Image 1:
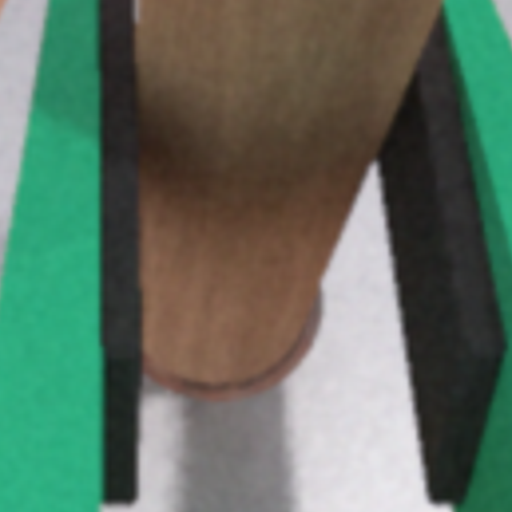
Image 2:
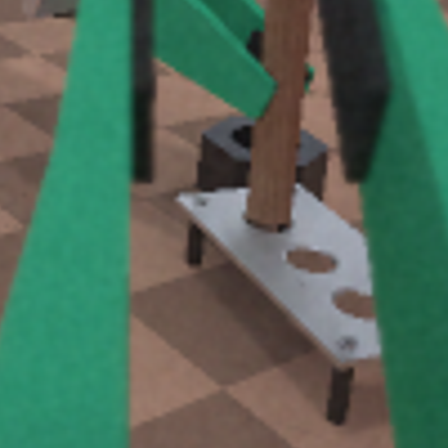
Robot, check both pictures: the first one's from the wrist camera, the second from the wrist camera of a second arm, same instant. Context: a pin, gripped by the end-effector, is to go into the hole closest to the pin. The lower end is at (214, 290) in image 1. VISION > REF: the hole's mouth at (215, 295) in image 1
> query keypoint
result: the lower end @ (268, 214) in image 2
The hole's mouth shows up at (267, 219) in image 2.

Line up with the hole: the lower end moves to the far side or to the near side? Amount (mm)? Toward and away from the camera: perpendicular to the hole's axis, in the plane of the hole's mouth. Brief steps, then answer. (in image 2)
Image 2: lower end at (268, 214), hole at (267, 219)
Image 1: lower end at (214, 290), hole at (215, 295)
Let g be the gap along the axis, d the offset away from image 2's camera, and s the offset to the right in image 2
s ≈ 0.0 mm
In image 2 it looks 1.4 mm out along the axis: 0.9 g + 0.43 d = 1.4
In image 1 it looks 0.3 mm out along the axis: 0.31 g - 0.7 d + 0.65 s = 0.3
Solving: g = 1.5 mm, d = 0.2 mm
So: 0.2 mm to the near side
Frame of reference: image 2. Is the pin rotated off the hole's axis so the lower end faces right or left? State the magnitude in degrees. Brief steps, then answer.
Lower end at (268, 214)
50 mm back along its center line: (284, 49)
If it were straight, that would be at (290, 51)
The difference has a component of 5.3 px left
At about 3.57 px/mm, that's 5.3 / 3.57 = 1.5 mm
Its top leans asin(1.5 / 50) = 2° that way, so its lower end points right
So: 2° right
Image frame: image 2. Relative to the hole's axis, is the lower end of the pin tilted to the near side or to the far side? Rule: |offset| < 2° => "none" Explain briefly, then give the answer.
If it were straight, the pin would be seen about 65° from end-on
It's seen about 66° from end-on
Its top leans 66 - 65 = 1° to the far side, so its lower end points to the near side
So: none
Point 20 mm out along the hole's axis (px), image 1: (236, 196)
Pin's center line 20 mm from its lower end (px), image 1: (235, 200)
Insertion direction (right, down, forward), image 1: [0.00, 0.43, 0.90]
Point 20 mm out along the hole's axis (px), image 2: (276, 155)
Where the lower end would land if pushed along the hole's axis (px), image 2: (267, 219)
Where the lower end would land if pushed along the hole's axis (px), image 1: (213, 296)
